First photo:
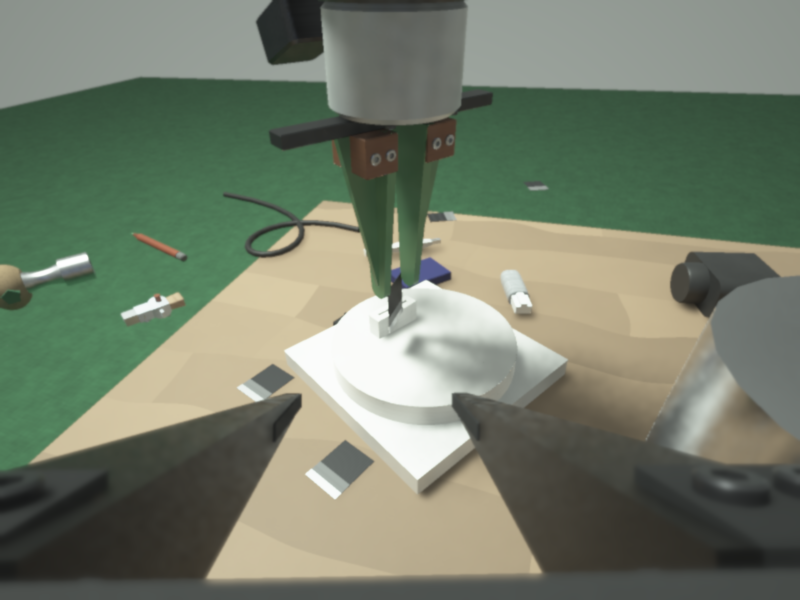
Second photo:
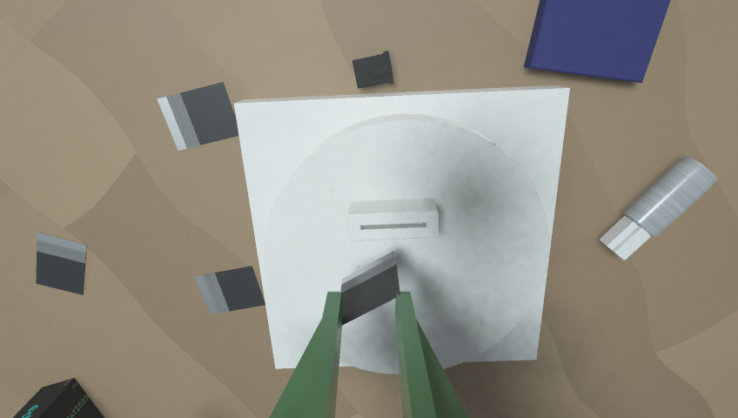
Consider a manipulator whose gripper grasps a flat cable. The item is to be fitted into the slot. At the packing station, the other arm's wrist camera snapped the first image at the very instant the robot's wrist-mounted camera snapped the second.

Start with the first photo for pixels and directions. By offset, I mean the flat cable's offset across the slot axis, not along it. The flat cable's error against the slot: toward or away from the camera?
Toward
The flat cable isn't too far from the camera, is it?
No, it isn't.
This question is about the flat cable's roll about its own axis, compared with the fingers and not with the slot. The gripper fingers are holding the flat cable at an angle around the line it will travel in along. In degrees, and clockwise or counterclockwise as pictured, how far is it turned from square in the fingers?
31 degrees, counterclockwise
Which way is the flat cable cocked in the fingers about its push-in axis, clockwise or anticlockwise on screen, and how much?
anticlockwise, 31°
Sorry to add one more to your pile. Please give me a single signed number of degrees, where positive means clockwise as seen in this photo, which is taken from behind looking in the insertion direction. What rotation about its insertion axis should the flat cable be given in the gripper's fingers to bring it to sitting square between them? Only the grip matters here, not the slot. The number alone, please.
31
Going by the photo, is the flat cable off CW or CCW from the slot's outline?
It's off 29° CCW.
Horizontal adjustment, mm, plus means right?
-1.6 mm
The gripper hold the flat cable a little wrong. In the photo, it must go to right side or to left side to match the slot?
Left side
